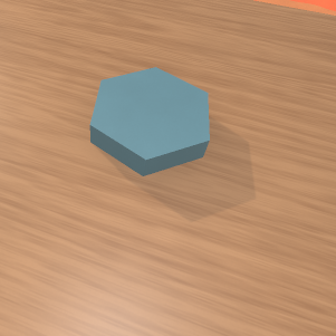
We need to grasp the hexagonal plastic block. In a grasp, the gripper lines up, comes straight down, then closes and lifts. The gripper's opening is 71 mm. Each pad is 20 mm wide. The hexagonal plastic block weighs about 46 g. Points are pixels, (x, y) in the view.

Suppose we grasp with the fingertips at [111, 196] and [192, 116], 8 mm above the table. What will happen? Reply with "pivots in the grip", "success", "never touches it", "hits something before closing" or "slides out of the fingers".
hits something before closing
